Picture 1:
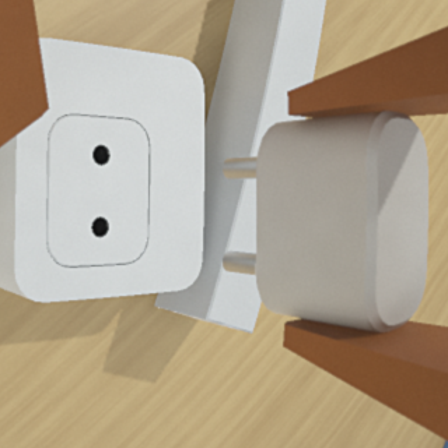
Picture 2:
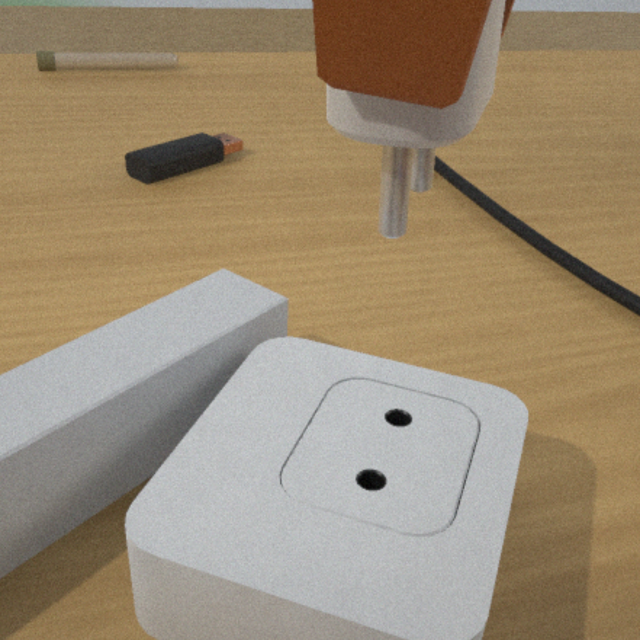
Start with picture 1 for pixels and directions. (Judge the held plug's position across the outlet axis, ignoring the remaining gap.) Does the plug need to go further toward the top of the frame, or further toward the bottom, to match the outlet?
Further toward the top
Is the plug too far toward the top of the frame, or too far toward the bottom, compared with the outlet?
Too far toward the bottom
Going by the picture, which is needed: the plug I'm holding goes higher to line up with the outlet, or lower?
higher
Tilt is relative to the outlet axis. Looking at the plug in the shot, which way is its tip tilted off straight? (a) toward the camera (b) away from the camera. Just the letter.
a
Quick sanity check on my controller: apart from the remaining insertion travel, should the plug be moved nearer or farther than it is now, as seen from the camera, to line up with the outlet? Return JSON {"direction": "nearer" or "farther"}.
{"direction": "nearer"}
